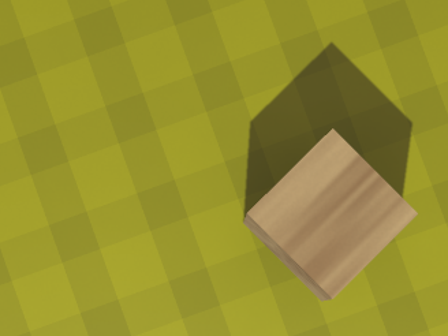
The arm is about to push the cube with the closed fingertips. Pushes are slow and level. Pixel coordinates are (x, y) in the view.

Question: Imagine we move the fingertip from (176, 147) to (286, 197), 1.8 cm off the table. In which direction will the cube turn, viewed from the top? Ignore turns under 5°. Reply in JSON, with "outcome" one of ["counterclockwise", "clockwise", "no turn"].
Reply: {"outcome": "no turn"}
